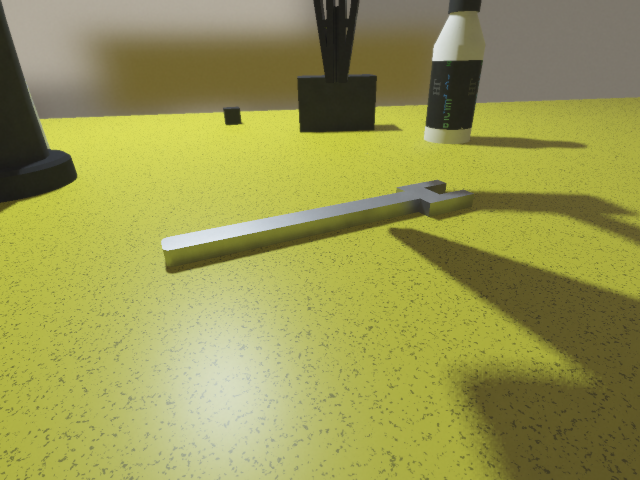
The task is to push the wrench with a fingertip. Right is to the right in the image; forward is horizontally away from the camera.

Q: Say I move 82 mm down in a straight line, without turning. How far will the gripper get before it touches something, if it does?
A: About 73 mm
